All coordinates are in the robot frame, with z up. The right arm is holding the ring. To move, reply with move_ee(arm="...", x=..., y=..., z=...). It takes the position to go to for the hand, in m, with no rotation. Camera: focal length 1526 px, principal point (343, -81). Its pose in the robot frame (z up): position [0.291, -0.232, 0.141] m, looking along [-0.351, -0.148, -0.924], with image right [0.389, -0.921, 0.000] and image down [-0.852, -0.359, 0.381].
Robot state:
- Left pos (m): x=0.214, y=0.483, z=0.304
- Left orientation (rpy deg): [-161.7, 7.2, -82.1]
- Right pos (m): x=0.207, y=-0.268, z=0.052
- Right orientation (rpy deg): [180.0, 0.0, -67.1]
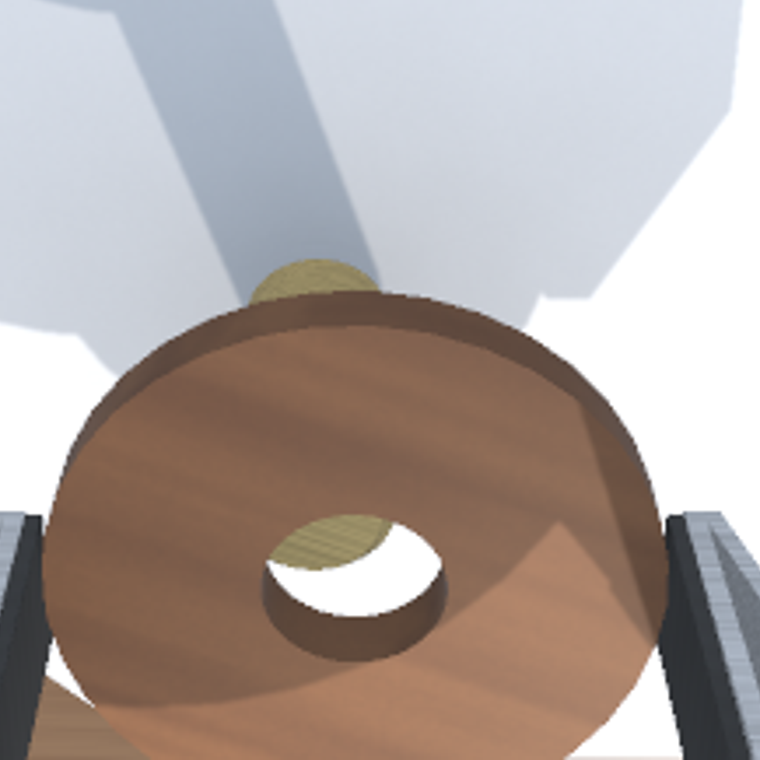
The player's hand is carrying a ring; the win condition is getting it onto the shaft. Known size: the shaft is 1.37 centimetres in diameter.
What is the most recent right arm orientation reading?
[180.0, 0.0, -67.1]
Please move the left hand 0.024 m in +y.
move_ee(arm="left", x=0.214, y=0.507, z=0.304)
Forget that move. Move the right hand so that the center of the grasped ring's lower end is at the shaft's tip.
move_ee(arm="right", x=0.206, y=-0.265, z=0.049)
